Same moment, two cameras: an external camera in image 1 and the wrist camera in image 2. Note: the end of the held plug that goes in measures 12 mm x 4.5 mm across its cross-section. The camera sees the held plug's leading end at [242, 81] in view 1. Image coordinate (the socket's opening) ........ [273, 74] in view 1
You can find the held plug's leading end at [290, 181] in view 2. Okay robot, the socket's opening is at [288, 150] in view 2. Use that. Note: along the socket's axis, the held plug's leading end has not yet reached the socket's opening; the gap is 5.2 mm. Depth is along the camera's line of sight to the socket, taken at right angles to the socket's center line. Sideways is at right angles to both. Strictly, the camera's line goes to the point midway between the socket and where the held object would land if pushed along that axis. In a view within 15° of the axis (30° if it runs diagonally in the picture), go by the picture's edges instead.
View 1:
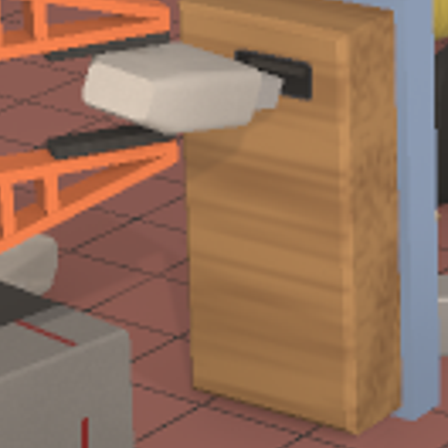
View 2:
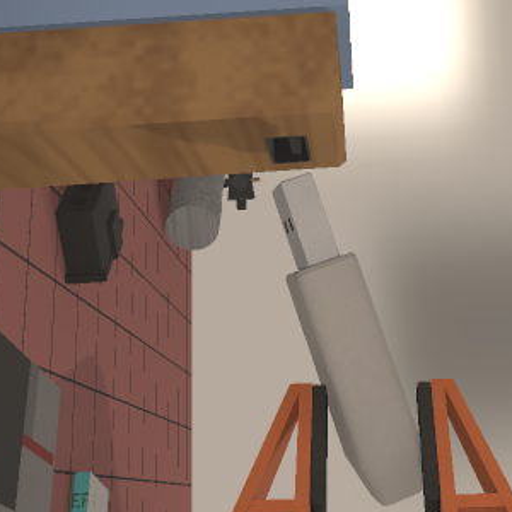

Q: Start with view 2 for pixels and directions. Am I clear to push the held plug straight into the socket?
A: Not yet. Swing the held plug's back end 16° to the left and 10° toward the viewer, pivoting on its tip. Turn it 10° anticlockwise, as seen from its back end. Move the held plug 1.9 mm away from the viewer. Then guide it straight in.
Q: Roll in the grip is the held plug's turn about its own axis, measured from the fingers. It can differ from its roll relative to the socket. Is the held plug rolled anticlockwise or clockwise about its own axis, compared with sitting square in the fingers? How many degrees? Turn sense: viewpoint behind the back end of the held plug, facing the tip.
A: 12° clockwise
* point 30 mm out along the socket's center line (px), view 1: [153, 133]
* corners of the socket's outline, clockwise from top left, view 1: [236, 50], [309, 64], [310, 99], [237, 83]
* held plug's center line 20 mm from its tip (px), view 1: [188, 85]
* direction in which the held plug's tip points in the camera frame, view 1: [0.50, 0.06, 0.87]
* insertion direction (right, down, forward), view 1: [0.66, -0.19, 0.72]
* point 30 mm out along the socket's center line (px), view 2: [297, 366]
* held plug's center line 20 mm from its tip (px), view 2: [337, 320]
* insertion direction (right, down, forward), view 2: [-0.07, -0.93, 0.37]
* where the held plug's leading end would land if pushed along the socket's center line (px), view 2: [288, 146]
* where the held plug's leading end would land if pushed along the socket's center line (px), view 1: [262, 71]
